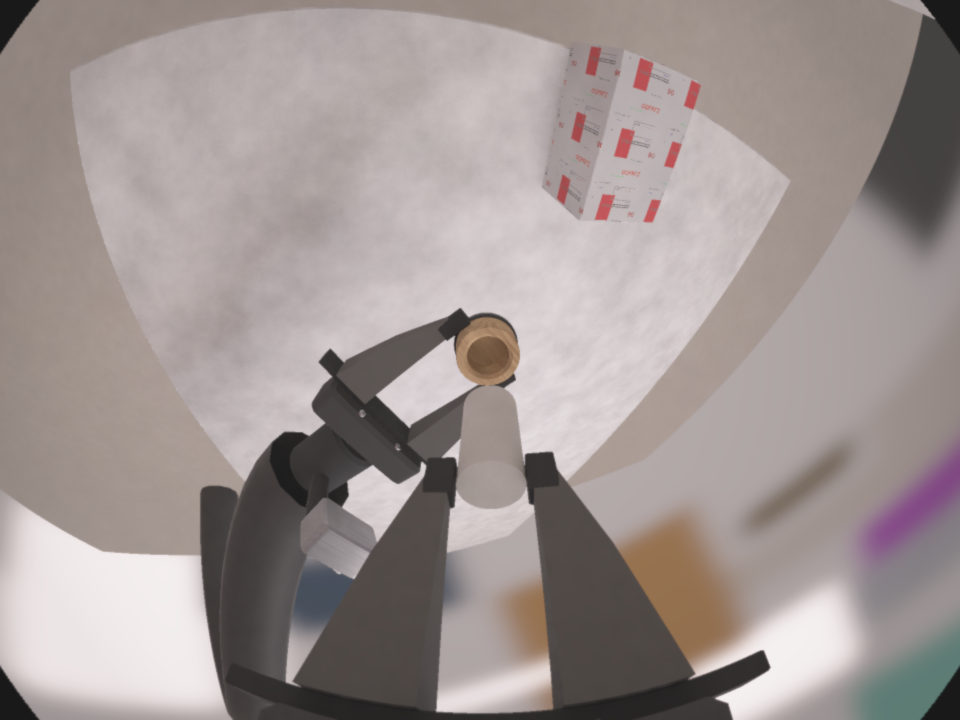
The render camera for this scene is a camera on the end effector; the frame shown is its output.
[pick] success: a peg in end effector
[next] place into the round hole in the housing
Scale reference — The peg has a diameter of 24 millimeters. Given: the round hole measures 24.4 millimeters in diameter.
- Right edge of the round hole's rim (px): (509, 353)

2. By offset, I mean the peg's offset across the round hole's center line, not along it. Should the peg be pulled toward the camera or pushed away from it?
pulled

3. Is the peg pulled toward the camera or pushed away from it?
pushed
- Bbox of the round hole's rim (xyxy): [467, 337, 509, 376]
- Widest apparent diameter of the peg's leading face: 53 px
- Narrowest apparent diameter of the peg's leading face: 44 px
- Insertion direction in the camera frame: [-0.06, -0.42, 0.90]
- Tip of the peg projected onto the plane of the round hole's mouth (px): (483, 362)

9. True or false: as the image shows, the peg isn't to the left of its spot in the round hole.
False
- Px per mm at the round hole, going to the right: 1.8
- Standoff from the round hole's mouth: 48.2 mm
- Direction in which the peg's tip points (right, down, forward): [0.02, -0.43, 0.90]

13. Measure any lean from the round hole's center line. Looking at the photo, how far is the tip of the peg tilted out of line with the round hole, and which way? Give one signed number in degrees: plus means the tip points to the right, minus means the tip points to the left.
4°

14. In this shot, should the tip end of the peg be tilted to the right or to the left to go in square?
It should be tilted to the left.
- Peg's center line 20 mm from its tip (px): (490, 435)
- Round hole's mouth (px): (488, 357)
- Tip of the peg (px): (490, 408)
